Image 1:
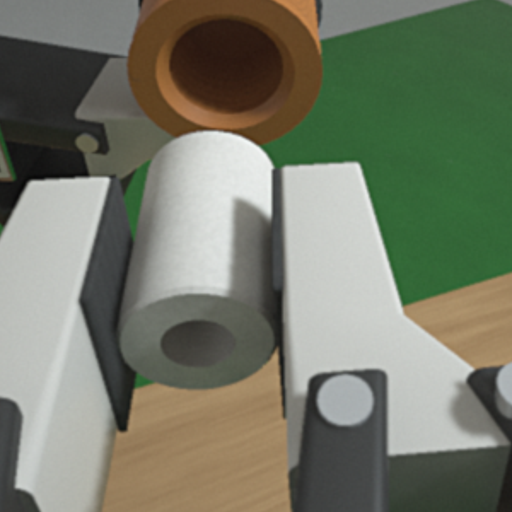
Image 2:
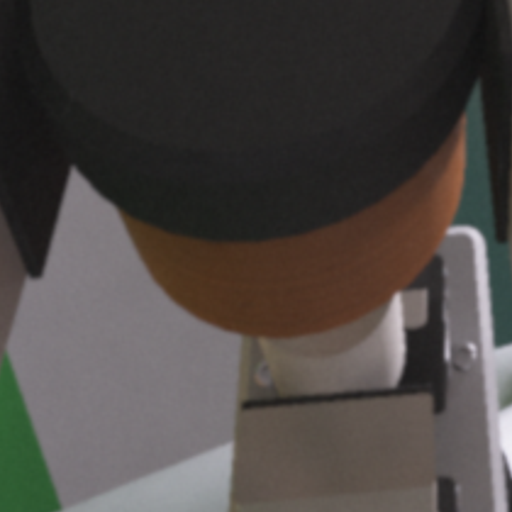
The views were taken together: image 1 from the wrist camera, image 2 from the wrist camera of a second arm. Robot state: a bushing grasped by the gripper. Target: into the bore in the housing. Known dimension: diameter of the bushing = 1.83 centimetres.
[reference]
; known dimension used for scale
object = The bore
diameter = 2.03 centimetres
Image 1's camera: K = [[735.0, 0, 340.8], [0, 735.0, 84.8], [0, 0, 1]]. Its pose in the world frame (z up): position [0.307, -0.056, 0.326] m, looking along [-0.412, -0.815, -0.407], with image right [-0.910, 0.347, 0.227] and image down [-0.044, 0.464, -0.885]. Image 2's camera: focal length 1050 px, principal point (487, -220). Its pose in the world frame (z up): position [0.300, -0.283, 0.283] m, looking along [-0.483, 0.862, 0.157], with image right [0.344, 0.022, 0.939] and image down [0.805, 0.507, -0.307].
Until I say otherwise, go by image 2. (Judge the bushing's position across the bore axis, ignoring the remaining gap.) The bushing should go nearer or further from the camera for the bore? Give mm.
Further, 0.8 mm.
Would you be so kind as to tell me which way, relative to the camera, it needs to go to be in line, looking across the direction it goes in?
Away from the camera
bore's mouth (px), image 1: (226, 74)
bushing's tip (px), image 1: (212, 181)
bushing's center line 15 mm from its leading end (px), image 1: (205, 259)
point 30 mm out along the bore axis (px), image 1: (216, 189)
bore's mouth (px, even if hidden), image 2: (298, 160)
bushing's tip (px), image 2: (322, 276)
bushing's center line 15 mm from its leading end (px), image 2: (331, 321)
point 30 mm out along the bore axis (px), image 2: (321, 275)
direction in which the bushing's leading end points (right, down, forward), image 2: [0.02, -0.72, -0.69]
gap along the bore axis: 28.5 mm
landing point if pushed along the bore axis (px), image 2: (299, 167)
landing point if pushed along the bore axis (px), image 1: (221, 74)
